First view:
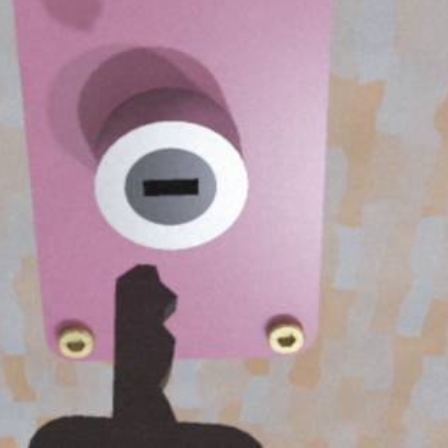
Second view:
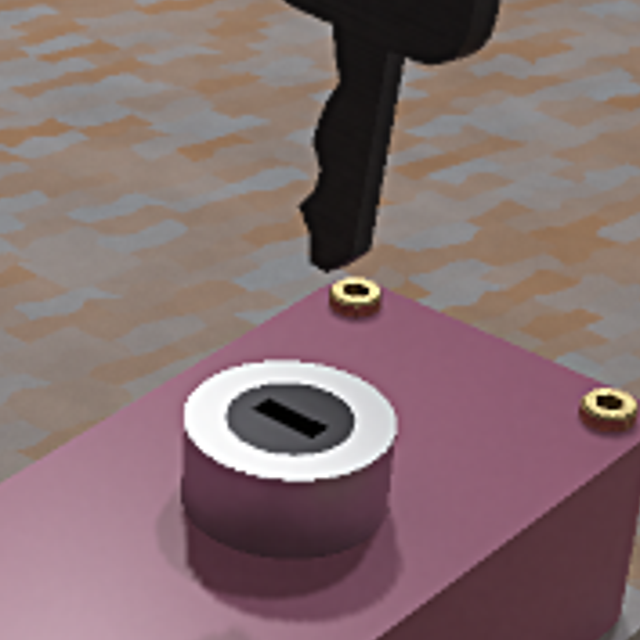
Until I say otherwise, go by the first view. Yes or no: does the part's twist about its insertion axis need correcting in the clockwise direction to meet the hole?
No
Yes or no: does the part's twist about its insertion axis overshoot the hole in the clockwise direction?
Yes
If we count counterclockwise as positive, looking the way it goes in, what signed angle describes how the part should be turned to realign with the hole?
6°
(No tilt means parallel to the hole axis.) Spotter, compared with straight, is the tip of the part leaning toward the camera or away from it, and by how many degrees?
Toward the camera, 7°
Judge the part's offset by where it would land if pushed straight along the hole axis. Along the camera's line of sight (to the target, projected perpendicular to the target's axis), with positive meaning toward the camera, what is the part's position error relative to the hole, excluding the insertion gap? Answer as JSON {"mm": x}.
{"mm": 1.0}
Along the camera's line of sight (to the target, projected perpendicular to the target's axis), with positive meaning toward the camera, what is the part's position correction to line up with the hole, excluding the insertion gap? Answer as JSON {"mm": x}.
{"mm": -1.0}
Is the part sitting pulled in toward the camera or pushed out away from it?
Pulled in toward the camera, 1.0 mm.
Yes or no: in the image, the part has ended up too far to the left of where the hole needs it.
Yes
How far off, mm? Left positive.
4.0 mm
